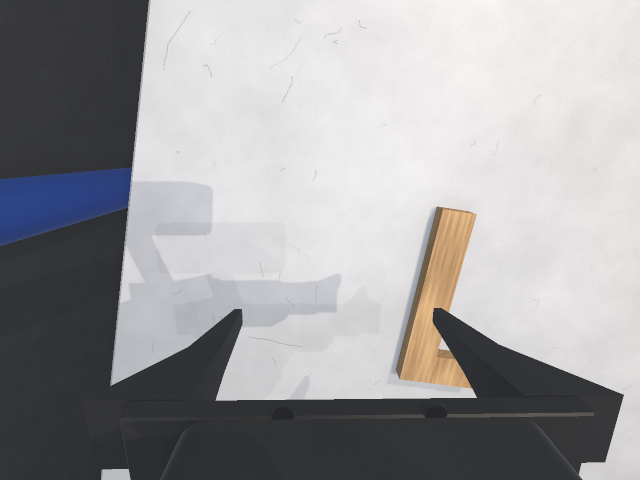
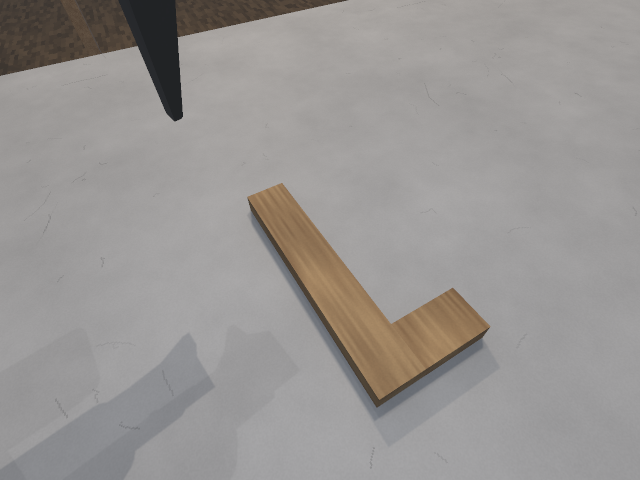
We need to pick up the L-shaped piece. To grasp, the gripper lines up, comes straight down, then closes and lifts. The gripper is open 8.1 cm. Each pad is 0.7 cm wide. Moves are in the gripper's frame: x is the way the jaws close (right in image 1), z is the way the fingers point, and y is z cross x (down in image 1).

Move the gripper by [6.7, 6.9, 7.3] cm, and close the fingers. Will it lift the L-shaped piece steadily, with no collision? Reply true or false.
false

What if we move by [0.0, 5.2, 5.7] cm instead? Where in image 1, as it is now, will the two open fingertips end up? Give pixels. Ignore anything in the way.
[266, 347] and [394, 346]

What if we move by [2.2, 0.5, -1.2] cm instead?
[292, 341] and [497, 339]

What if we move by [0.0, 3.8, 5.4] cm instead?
[264, 329] and [397, 328]

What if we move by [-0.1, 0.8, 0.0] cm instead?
[241, 333] and [429, 332]
